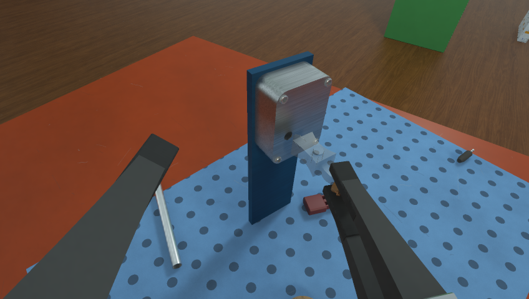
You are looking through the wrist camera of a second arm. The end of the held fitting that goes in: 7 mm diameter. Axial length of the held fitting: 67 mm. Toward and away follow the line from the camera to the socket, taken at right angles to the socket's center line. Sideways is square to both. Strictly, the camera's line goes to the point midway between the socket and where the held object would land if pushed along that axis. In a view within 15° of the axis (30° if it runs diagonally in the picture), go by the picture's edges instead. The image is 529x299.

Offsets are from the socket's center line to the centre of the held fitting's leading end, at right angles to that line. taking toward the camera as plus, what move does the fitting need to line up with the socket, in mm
+2.6 mm
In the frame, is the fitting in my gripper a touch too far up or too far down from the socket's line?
up
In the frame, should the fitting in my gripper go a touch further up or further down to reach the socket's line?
down
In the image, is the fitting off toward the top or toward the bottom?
Top
